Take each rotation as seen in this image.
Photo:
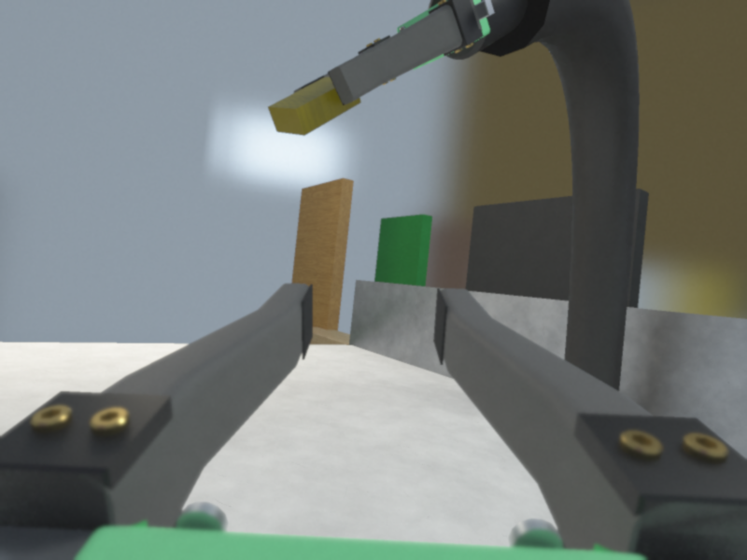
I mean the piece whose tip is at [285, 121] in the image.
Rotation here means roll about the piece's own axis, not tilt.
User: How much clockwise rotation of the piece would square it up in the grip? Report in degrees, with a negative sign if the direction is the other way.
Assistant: -17
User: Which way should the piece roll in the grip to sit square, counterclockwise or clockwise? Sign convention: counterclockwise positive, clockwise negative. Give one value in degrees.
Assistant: 17
